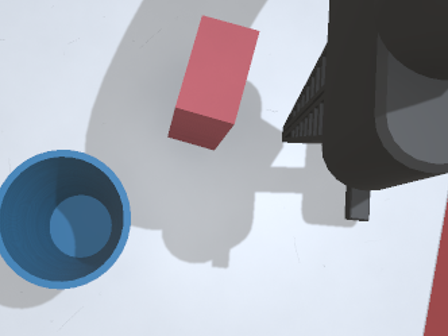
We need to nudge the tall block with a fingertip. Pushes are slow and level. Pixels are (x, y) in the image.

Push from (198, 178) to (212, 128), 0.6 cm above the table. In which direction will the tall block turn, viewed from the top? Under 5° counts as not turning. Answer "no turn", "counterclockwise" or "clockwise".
counterclockwise
